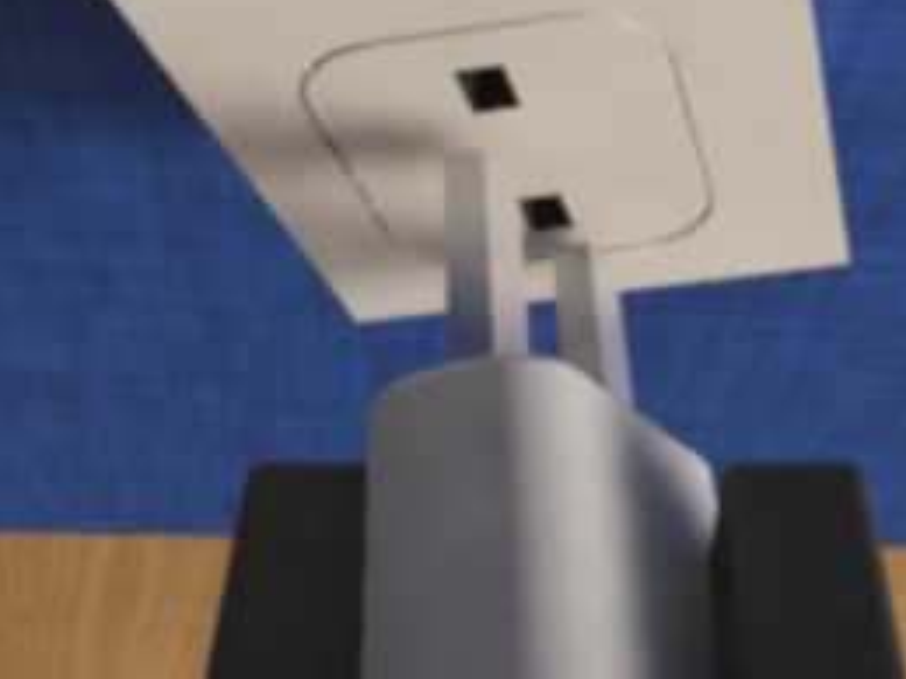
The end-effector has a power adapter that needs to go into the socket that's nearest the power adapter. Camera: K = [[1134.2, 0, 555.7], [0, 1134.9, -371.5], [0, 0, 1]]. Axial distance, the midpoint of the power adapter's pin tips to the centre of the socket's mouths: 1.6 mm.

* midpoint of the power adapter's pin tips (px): [534, 212]
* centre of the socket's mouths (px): [518, 155]
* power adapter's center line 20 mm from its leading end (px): [555, 467]
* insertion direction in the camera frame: [-0.02, -0.60, 0.80]
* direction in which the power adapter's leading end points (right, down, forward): [-0.10, -0.62, 0.78]
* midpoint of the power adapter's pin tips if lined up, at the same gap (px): [518, 172]

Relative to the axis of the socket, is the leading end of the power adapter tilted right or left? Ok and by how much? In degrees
5° left

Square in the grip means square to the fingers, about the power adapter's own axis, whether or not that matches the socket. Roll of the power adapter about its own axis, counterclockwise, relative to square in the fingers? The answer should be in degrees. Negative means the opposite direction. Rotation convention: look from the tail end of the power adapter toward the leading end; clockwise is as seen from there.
25

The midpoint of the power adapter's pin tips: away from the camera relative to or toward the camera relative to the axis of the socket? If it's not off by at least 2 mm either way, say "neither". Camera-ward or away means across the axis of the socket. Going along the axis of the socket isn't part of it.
away

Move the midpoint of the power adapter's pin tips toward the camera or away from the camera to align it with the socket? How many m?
0.0074 m toward

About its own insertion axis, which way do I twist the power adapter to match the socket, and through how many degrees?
Clockwise, through 13 degrees.

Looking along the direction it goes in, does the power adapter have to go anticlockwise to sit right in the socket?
No

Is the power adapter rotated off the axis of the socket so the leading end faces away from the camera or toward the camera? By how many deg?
1° toward

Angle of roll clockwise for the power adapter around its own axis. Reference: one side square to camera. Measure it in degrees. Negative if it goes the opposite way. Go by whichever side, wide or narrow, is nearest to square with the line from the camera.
-24
